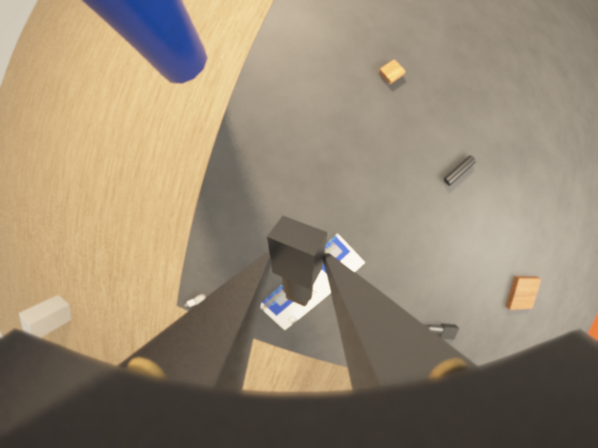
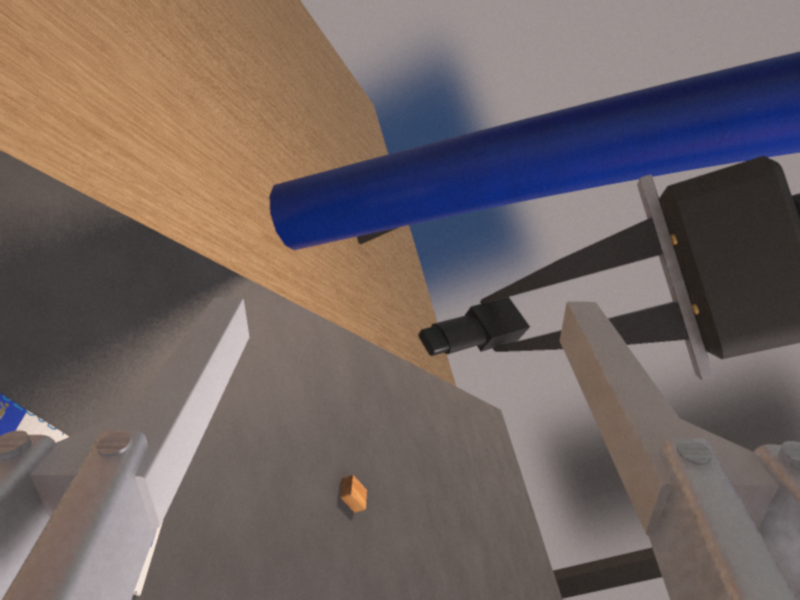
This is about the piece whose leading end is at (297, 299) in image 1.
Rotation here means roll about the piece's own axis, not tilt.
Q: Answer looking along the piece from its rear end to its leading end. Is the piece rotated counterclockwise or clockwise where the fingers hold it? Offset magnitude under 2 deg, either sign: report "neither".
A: clockwise
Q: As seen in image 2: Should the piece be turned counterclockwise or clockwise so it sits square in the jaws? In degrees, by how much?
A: 27 deg clockwise
